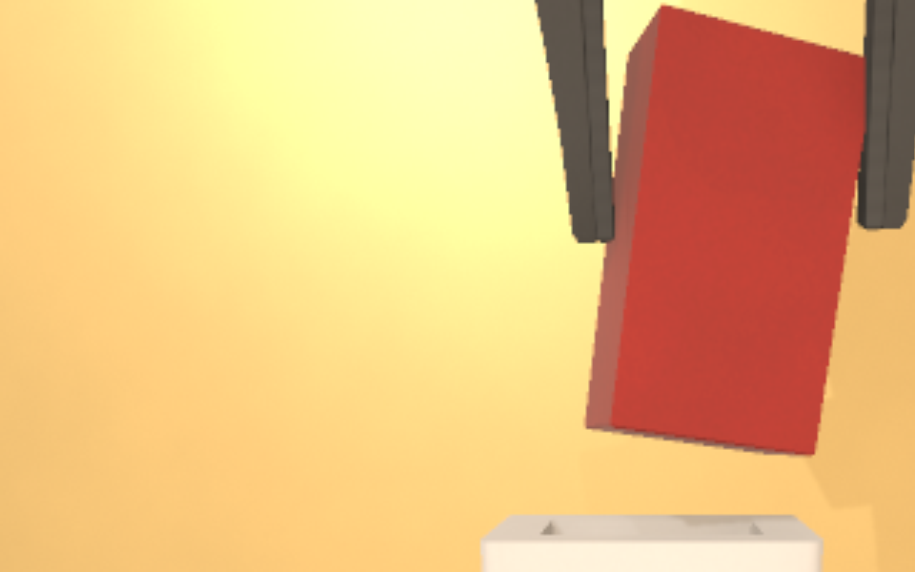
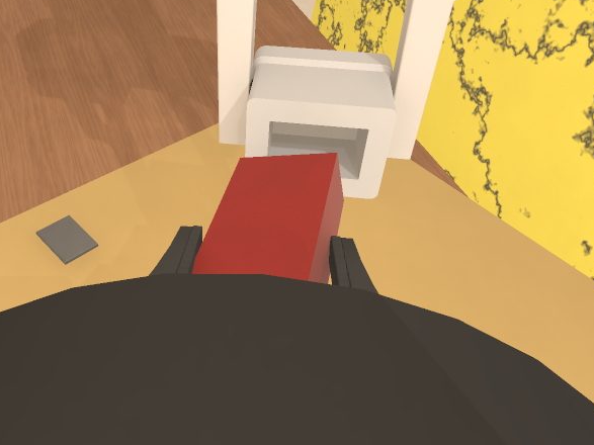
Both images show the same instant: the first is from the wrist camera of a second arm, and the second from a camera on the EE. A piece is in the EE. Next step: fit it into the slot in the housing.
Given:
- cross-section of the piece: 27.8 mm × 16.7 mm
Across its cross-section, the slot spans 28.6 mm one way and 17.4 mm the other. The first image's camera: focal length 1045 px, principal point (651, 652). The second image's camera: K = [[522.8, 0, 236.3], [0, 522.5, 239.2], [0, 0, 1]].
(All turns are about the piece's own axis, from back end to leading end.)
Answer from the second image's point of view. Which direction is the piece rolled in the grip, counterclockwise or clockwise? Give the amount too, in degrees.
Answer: 15 degrees counterclockwise
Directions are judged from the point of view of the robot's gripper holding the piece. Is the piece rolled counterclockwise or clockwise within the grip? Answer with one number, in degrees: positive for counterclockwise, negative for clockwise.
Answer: 15
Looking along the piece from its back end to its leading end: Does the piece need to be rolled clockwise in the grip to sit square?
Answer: Yes
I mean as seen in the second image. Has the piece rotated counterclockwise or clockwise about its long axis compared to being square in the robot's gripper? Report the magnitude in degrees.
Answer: 15 degrees counterclockwise
